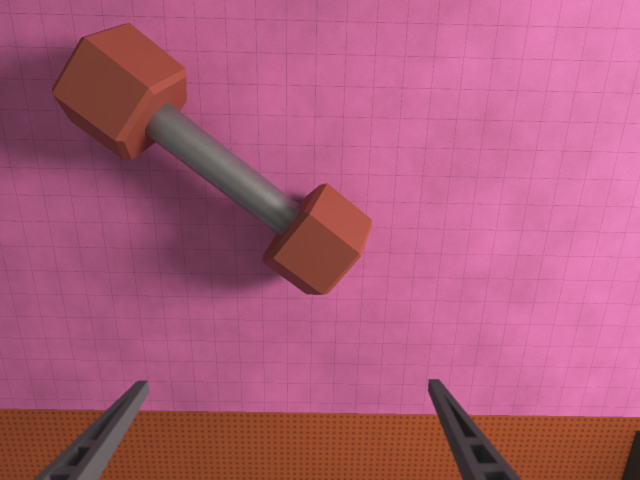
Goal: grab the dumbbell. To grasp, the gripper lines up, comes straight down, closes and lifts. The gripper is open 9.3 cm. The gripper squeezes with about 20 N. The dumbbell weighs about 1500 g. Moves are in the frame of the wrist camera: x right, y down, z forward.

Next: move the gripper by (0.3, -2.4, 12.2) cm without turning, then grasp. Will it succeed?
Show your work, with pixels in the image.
Open fingertips: (237, 277) and (380, 276)
Their height above the table: 3.9 cm
Way in: clear.
The fingers overlap it by 2.0 cm from their tips.
They meet a corner or a slope.
That's too steep for friction to hold.
Answer: No

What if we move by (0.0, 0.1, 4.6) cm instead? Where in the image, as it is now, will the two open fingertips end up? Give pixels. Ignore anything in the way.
(193, 349) and (399, 348)

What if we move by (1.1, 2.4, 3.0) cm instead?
(208, 416) and (435, 415)

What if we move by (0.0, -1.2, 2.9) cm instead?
(180, 330) and (408, 329)

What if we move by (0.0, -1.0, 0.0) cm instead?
(147, 354) and (426, 353)

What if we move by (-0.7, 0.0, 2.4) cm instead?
(157, 363) and (393, 362)

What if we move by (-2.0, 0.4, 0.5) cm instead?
(98, 391) and (367, 389)

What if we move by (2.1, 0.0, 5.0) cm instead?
(241, 345) and (442, 344)

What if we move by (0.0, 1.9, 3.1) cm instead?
(181, 402) and (407, 401)
